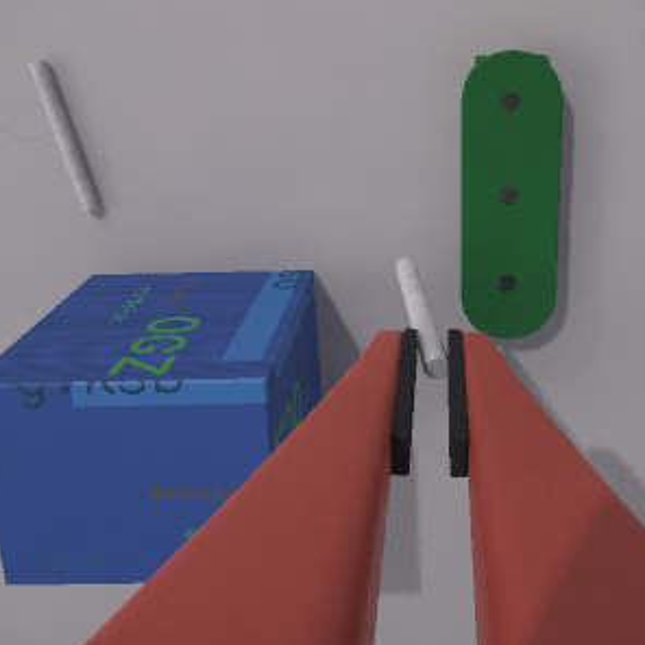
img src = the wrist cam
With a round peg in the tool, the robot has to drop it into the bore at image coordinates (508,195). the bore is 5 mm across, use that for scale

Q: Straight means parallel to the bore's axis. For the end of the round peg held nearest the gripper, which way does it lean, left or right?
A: right
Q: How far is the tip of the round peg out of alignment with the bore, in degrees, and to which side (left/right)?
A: 9 degrees, left
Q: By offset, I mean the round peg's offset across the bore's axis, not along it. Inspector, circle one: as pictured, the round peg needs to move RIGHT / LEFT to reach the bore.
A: Right
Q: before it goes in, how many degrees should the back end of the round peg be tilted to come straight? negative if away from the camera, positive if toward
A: +4°
